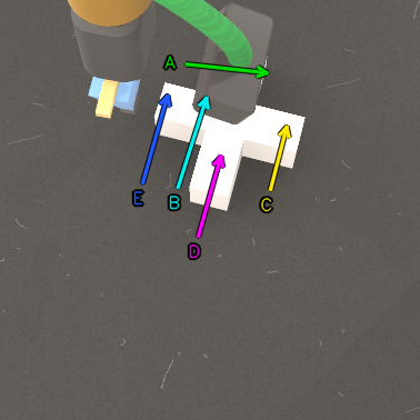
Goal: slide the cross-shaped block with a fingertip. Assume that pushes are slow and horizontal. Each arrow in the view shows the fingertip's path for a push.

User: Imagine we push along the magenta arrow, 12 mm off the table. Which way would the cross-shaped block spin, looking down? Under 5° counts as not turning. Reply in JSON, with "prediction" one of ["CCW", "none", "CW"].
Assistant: {"prediction": "none"}

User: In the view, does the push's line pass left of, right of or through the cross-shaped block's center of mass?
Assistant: Through it

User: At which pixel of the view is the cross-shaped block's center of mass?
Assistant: (229, 125)

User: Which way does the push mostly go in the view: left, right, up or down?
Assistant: up

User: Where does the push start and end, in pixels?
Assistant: From (198, 236) to (220, 156)
